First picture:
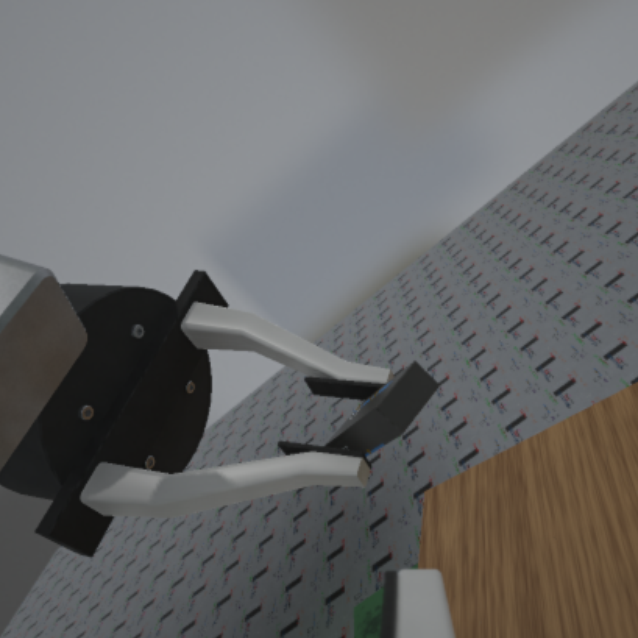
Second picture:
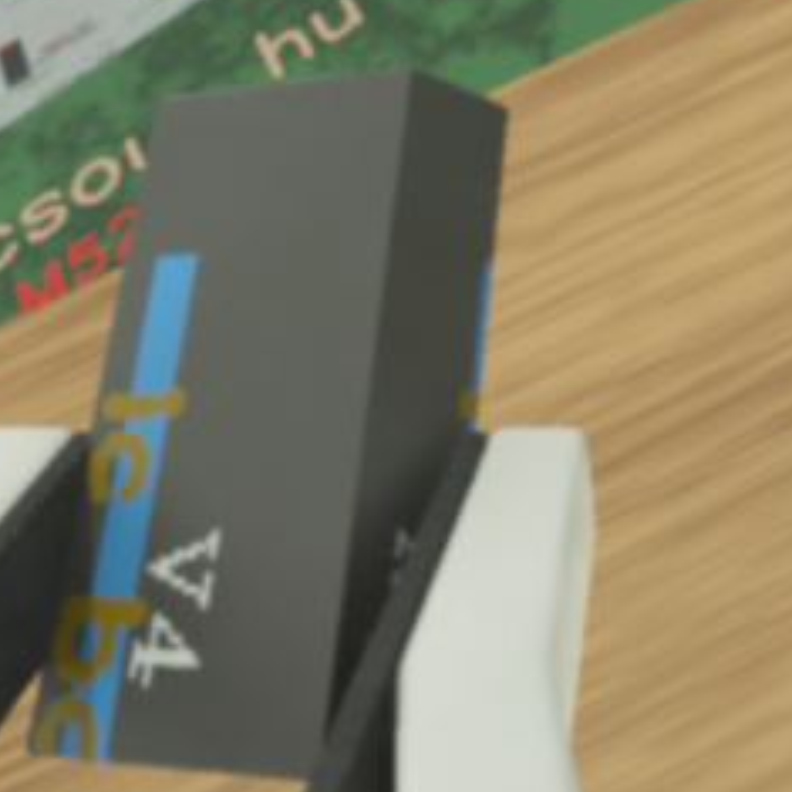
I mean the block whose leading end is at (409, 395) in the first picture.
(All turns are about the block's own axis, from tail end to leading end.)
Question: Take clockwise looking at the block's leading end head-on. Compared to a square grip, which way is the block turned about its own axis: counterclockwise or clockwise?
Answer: Clockwise

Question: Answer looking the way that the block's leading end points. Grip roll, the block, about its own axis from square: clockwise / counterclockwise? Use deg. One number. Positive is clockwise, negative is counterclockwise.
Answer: -20
